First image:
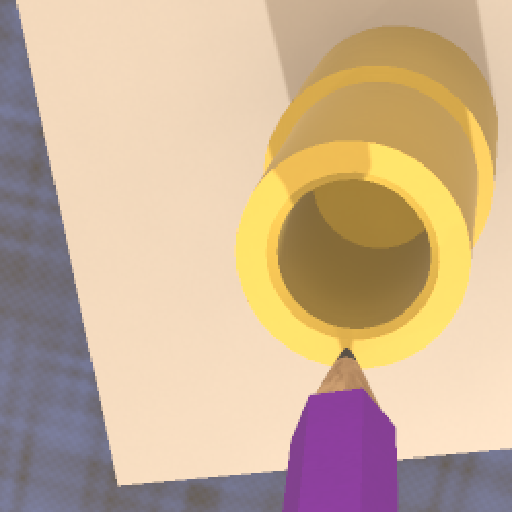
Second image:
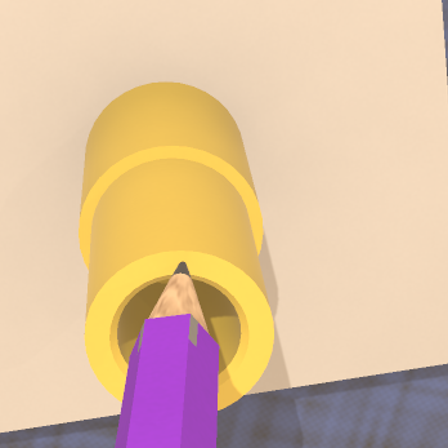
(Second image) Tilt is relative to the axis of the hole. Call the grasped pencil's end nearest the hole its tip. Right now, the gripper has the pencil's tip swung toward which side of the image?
Right
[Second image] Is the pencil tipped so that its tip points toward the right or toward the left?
Its tip points toward the right.
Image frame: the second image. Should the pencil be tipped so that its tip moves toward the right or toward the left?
Its tip should move toward the left.
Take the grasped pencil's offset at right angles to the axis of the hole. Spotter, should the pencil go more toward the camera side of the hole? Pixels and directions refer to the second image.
No
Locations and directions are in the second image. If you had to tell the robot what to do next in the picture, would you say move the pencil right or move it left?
I'd say move it left.
